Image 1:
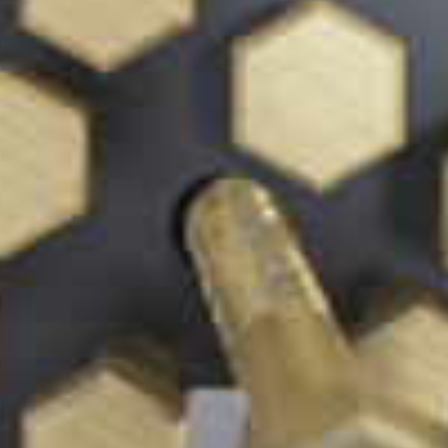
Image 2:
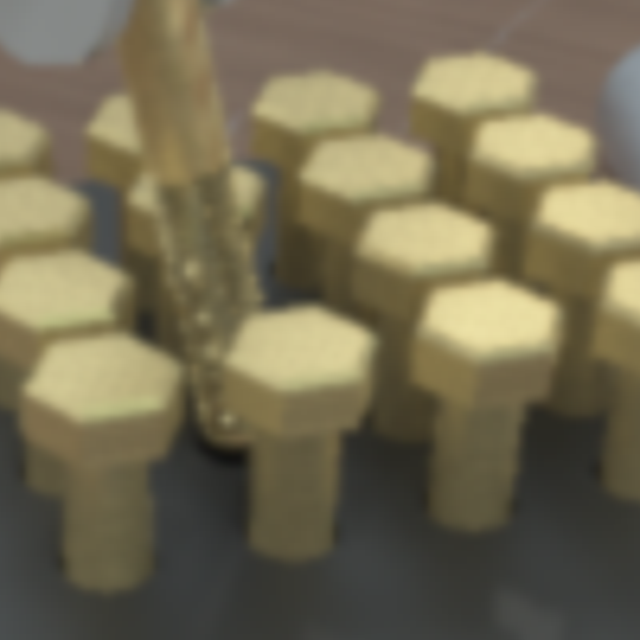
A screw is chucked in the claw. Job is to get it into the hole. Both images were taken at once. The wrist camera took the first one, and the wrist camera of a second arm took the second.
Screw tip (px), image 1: (232, 221)
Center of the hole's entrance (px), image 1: (222, 226)
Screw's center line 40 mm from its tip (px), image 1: (318, 429)
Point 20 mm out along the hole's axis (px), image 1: (210, 284)
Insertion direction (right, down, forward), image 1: [0.00, -0.11, 0.99]
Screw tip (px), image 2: (243, 423)
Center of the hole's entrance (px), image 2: (240, 442)
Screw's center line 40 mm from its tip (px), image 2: (161, 38)
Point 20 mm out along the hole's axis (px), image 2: (246, 259)
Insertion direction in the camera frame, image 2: [-0.01, 0.74, 0.67]
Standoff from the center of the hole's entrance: 3 mm
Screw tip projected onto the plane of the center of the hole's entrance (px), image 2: (242, 451)
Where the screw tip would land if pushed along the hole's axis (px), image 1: (234, 213)
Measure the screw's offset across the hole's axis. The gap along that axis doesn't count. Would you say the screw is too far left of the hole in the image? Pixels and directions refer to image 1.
No
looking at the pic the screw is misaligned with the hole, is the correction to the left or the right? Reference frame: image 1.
to the left
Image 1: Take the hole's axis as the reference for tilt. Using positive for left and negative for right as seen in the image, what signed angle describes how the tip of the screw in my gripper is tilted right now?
10°
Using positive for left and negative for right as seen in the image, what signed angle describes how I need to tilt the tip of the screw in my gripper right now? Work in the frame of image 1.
-10°
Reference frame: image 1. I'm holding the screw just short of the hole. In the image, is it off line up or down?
up
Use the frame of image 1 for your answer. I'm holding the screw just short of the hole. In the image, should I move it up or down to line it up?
down
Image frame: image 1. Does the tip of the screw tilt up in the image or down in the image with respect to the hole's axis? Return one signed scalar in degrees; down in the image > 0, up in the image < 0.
-7
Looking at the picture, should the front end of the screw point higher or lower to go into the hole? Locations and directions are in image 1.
lower
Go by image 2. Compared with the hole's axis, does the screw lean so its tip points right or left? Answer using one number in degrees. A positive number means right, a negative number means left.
+12
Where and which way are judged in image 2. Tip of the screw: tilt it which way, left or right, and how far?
12° to the left
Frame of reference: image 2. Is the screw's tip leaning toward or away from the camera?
It's leaning away from the camera.
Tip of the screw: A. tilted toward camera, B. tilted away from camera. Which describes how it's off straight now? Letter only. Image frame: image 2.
B
